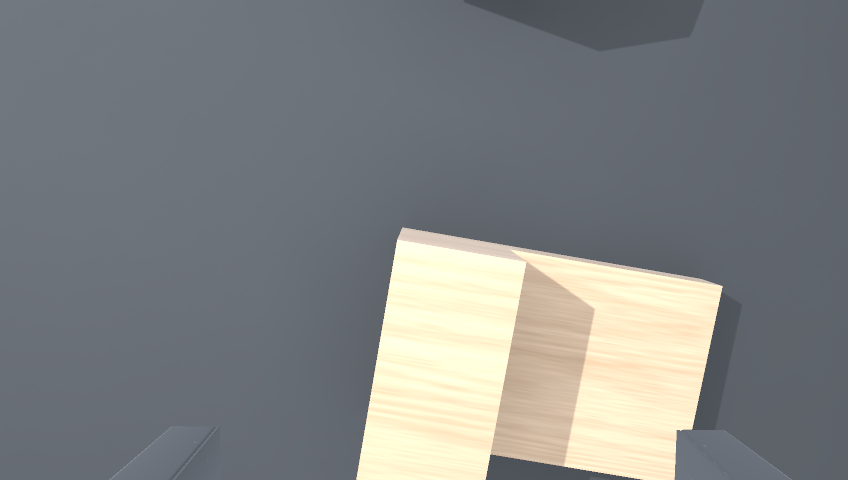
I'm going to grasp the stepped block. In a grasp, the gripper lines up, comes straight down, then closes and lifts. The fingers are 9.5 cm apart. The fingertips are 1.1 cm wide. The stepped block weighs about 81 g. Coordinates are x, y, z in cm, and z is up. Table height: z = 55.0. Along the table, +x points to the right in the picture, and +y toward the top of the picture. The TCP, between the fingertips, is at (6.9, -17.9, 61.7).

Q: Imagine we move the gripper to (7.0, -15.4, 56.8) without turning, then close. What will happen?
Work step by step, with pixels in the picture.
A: Open fingertips: (273, 293) and (614, 295)
Their height above the table: 1.8 cm
Way in: clear.
The fingers overlap it by 2.7 cm from their tips.
Width at the pads: 3.2 cm
Once gripped, the pads press on it about 10° from head-on.
Weight: about 81 g
Center of mass: (500, 354), 2.4 cm horizontally from the middle of where it's gripped
The pads can hold that.
Answer: It's held firmly, and lifts cleanly.
